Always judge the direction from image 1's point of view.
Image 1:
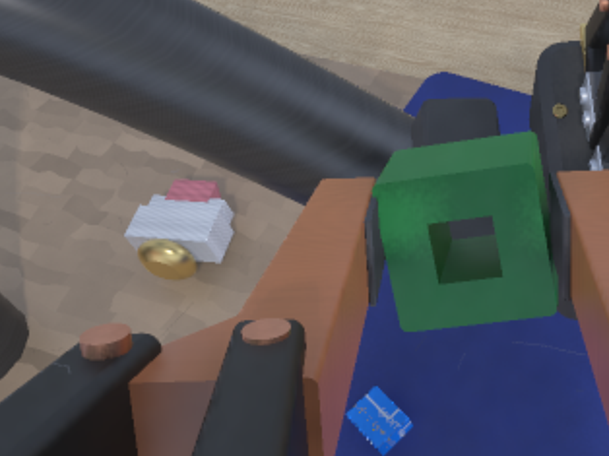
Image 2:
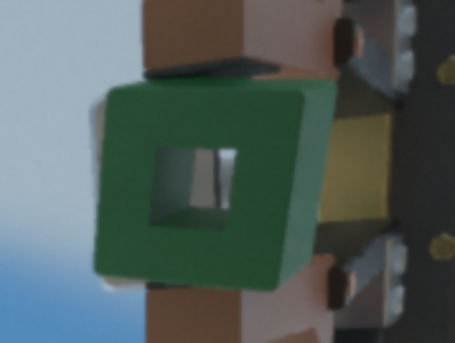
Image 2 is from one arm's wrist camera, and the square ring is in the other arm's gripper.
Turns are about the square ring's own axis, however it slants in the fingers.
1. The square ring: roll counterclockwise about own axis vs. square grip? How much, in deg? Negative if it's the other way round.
8
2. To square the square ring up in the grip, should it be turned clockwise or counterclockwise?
Clockwise
